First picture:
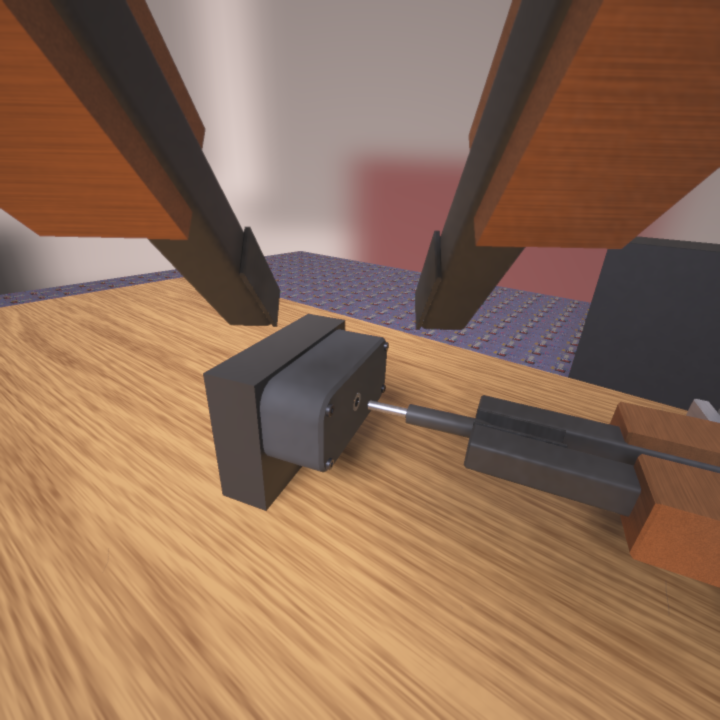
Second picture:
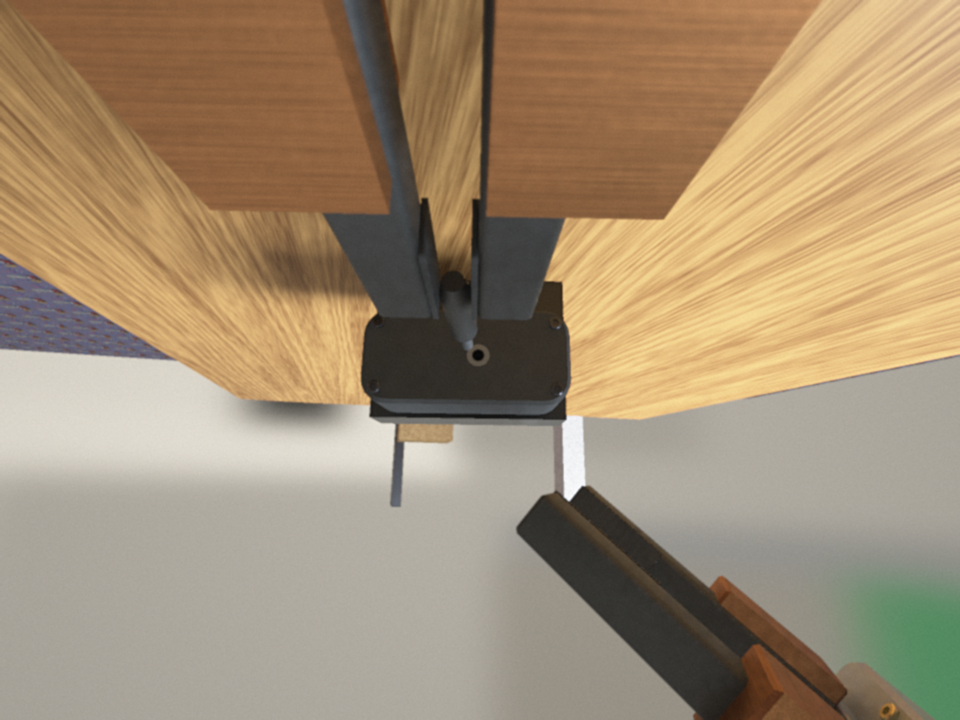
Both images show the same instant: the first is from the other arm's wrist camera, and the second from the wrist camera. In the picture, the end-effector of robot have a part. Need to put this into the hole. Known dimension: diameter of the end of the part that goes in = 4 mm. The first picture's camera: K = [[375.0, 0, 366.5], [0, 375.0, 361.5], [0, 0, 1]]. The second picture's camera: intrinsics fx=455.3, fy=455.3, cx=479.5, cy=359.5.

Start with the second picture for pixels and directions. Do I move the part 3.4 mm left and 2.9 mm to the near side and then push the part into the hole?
No. That move goes the wrong way. Shift the part 3.4 mm right and 2.9 mm to the near side. Then push it straight in.
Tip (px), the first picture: (368, 404)
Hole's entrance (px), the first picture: (356, 401)
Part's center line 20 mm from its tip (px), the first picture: (412, 414)
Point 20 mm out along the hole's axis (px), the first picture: (401, 412)
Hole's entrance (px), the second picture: (478, 355)
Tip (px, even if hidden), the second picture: (467, 345)
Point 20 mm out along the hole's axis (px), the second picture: (476, 338)
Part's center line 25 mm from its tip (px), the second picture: (462, 321)
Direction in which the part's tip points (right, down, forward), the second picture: [0.04, 0.25, 0.97]
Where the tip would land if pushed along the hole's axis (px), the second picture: (467, 348)
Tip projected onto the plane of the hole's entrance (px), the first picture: (359, 402)
